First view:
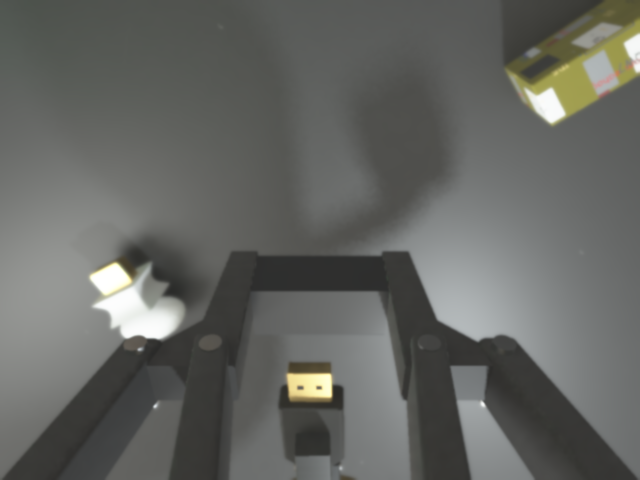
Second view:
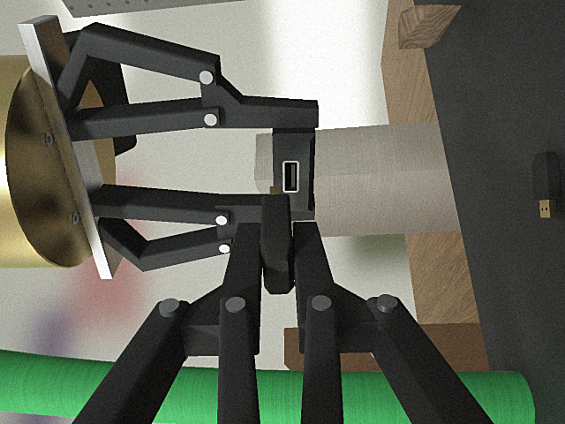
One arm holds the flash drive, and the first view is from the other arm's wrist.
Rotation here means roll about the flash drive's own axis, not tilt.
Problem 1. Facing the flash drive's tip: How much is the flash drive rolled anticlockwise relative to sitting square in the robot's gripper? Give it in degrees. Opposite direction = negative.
-2.5
